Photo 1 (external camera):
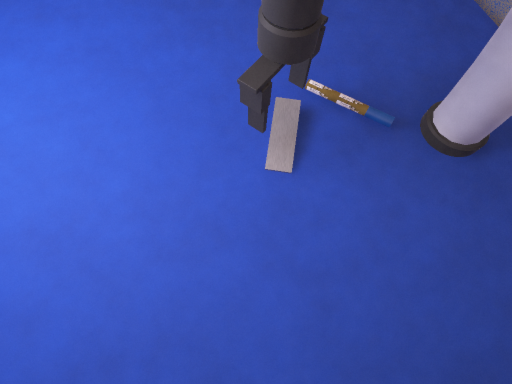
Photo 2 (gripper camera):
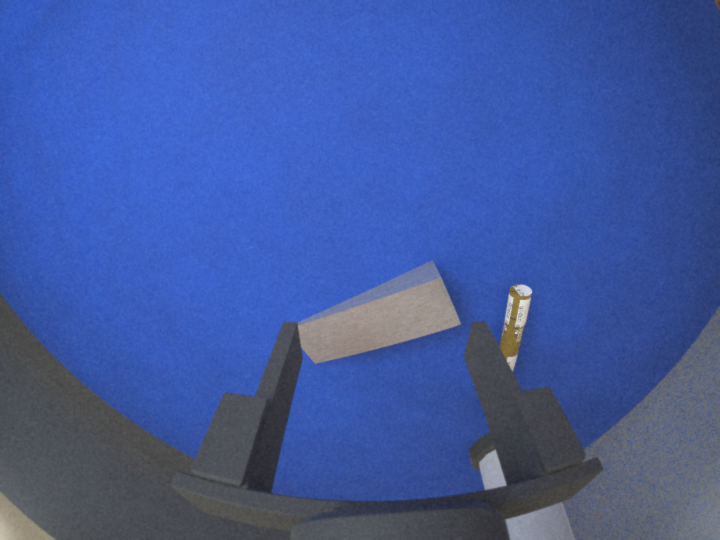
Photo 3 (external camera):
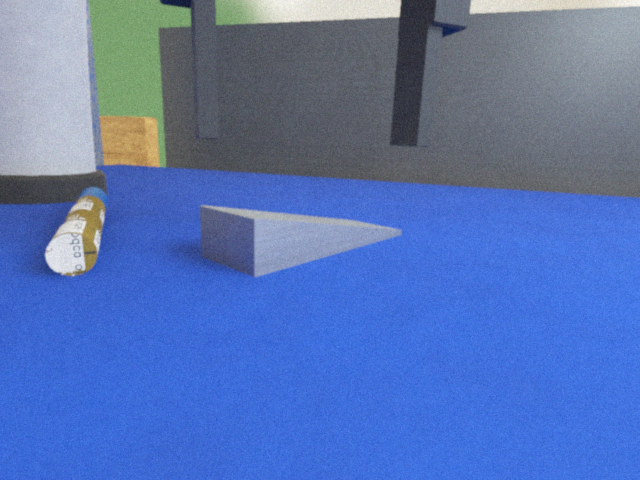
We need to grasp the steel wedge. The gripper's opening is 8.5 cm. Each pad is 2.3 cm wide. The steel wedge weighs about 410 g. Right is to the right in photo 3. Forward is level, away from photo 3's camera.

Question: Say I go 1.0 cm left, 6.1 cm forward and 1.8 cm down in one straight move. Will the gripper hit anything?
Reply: No
